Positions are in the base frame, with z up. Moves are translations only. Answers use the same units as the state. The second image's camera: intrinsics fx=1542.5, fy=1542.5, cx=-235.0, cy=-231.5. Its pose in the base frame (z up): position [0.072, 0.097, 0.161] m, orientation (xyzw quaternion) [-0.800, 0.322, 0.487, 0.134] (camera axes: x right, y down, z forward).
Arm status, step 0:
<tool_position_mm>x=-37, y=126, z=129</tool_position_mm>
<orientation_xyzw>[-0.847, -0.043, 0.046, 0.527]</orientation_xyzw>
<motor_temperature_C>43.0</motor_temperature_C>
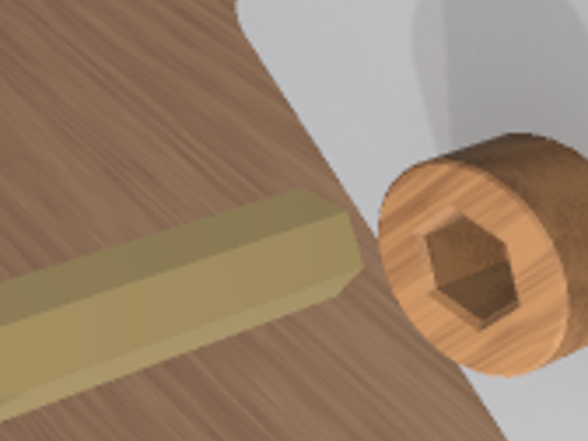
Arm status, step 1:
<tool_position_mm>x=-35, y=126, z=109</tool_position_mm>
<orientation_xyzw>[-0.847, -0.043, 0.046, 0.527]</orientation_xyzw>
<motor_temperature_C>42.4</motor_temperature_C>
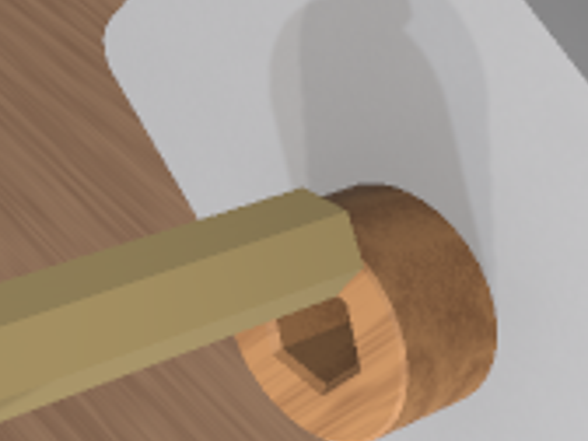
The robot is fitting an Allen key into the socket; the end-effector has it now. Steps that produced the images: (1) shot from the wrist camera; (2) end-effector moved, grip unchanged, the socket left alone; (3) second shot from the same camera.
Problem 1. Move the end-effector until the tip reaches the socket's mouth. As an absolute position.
x=-43, y=121, z=109
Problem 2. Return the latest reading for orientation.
[-0.847, -0.043, 0.046, 0.527]
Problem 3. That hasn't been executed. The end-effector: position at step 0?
x=-37, y=126, z=129
